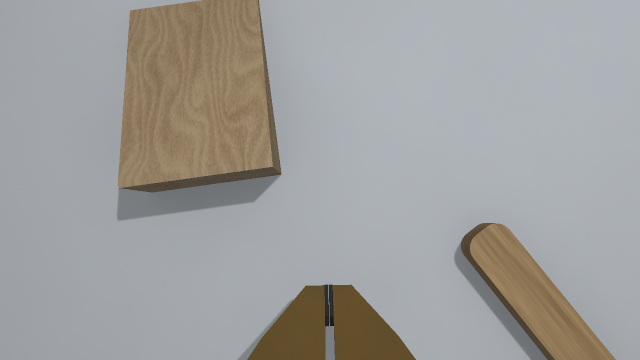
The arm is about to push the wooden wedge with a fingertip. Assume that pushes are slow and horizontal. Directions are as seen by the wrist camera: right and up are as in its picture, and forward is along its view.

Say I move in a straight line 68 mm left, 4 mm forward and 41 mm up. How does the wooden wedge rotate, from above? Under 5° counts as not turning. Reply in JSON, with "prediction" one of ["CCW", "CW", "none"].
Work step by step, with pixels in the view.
The push goes from (328, 289) to (149, 178).
In the view, it goes mostly left.
The center of mass is at (202, 111). Projected to the push's height, it's at (196, 107).
The push's line passes below the center of mass.
Pushing left, below the center of mass, turns it clockwise.
Answer: {"prediction": "CW"}

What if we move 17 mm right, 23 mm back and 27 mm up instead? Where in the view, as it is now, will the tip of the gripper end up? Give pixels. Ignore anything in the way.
(382, 222)

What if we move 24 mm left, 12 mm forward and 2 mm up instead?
(267, 276)

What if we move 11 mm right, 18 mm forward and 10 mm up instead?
(355, 255)

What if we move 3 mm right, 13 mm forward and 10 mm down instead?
(336, 307)

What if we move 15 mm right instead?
(368, 289)
